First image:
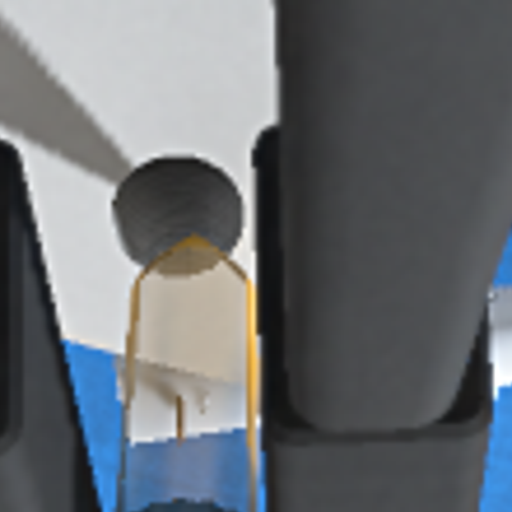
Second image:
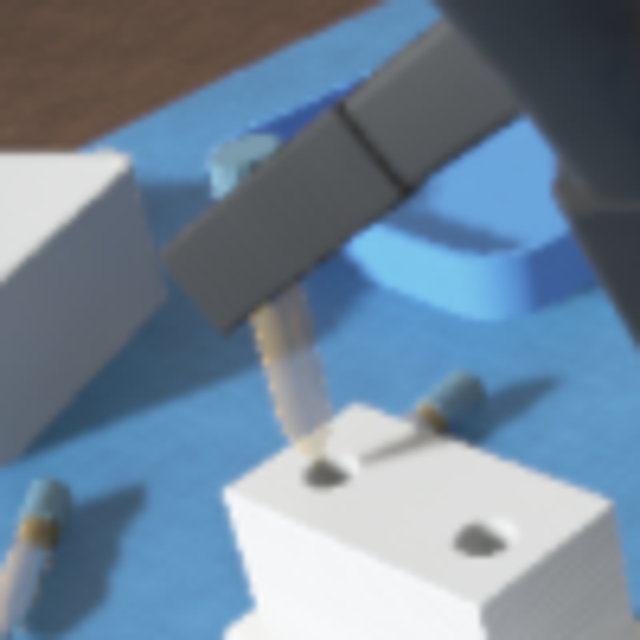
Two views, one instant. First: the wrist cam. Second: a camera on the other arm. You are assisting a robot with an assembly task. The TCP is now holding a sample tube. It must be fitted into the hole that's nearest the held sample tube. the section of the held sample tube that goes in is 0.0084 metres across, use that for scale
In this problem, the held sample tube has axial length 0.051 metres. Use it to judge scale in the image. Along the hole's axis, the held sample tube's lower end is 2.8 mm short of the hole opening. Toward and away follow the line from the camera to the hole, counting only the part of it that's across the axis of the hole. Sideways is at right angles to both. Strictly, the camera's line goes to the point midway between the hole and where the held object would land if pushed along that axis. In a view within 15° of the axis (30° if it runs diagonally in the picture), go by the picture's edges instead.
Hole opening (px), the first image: (177, 216)
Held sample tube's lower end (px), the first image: (194, 249)
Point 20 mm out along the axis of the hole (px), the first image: (171, 368)
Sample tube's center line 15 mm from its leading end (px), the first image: (190, 363)
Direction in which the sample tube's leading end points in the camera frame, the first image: [0.04, -0.65, 0.76]
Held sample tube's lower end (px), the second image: (316, 460)
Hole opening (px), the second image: (329, 472)
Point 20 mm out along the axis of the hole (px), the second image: (302, 359)
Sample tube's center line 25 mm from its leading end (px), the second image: (281, 315)
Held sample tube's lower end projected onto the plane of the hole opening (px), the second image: (320, 475)
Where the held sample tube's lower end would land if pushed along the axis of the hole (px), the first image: (194, 229)

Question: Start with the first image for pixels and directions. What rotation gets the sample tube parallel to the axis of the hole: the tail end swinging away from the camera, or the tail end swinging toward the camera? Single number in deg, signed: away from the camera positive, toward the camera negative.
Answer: 0
